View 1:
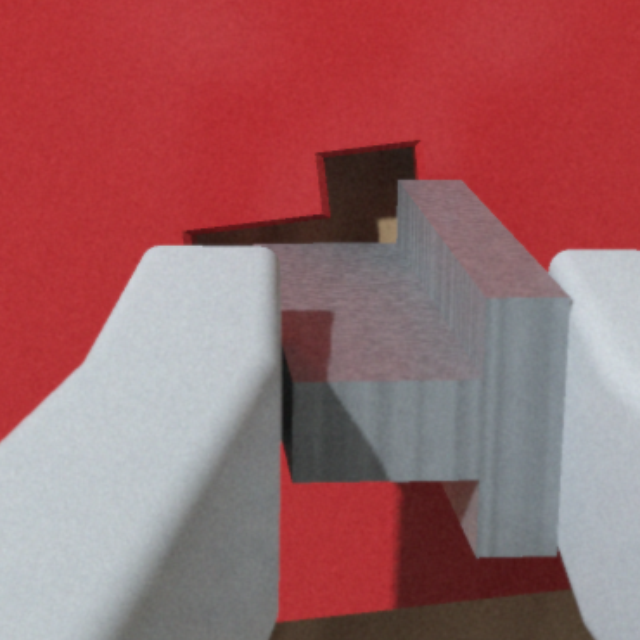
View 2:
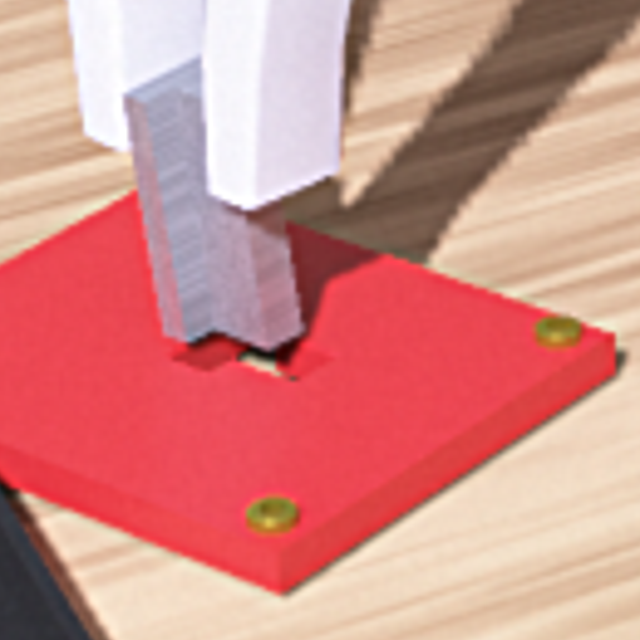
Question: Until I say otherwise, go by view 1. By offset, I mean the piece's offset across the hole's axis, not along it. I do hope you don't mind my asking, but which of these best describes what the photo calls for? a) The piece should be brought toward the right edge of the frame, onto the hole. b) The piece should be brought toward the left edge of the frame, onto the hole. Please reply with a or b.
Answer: b
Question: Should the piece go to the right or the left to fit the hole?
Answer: It should go to the left.
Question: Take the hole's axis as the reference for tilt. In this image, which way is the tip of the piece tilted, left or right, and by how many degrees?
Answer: Left, 4.7 degrees
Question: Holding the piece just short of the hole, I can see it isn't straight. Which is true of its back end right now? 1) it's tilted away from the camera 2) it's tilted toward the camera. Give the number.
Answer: 2
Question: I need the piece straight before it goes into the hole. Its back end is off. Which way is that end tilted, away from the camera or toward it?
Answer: Toward the camera.
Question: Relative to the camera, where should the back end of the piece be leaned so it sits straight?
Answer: Away from the camera
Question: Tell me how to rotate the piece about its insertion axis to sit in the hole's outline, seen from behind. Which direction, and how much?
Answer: Counterclockwise, 7.9 degrees
